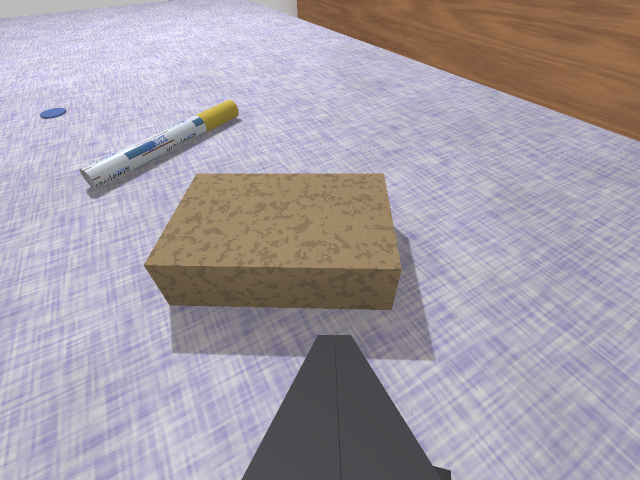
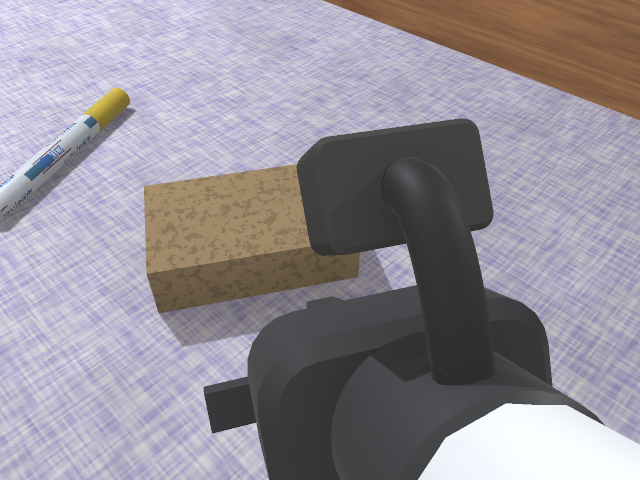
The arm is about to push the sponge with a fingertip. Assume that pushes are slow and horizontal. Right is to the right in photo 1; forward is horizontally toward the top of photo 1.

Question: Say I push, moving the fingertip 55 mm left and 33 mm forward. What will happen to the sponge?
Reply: It slides, and turns clockwise by about 10° (seen from above).

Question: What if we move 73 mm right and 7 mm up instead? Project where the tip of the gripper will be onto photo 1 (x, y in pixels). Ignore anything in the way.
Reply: (523, 335)
